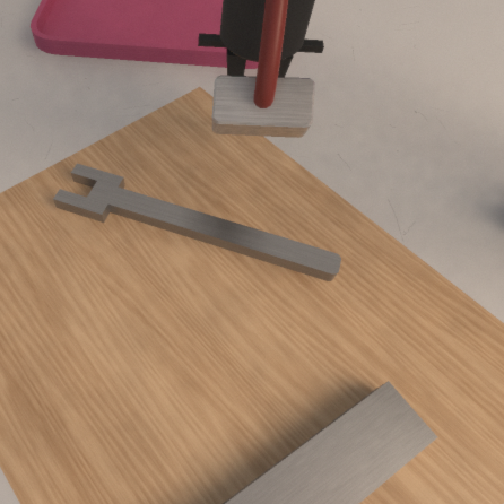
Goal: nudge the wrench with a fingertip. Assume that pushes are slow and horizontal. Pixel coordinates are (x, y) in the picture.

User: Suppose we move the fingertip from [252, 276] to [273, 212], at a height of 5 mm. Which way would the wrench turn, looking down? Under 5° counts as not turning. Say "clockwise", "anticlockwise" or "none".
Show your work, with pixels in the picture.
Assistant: In the picture, it goes mostly up.
The center of mass is at [181, 220].
The push's line passes right of the center of mass.
Pushing up, right of the center of mass, turns it counterclockwise.
Answer: anticlockwise
